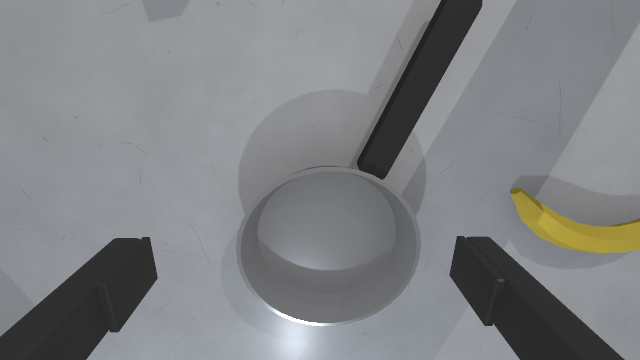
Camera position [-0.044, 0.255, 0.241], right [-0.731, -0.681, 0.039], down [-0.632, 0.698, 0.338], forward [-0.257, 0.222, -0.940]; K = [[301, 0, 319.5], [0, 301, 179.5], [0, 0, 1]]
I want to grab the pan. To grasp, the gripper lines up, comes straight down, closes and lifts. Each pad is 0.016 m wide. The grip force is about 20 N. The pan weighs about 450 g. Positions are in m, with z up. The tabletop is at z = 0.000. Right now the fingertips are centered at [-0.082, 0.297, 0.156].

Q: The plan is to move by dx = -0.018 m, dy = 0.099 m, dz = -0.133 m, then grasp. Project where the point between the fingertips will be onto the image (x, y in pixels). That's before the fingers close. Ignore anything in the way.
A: [243, 252]

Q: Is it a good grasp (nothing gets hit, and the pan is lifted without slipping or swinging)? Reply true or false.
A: false
